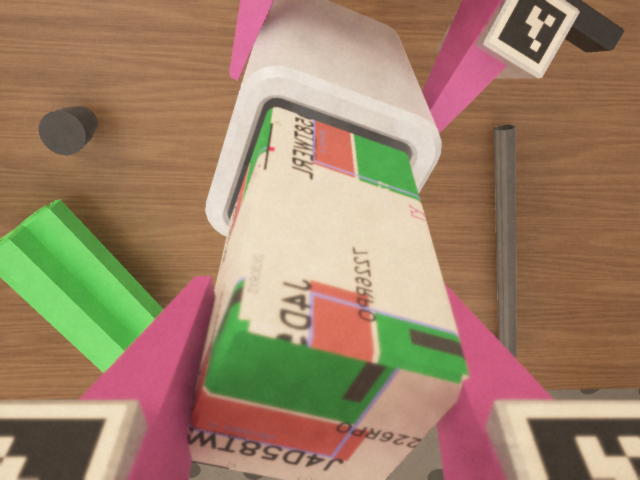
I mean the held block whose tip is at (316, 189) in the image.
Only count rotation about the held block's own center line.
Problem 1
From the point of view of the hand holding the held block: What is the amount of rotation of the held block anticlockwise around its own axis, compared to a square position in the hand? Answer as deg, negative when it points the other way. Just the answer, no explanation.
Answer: -21

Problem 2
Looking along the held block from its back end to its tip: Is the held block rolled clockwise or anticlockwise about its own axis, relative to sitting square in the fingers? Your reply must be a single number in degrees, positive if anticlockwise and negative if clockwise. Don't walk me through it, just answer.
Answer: -21

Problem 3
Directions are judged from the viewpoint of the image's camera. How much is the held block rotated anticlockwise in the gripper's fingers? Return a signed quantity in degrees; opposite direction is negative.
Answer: -21
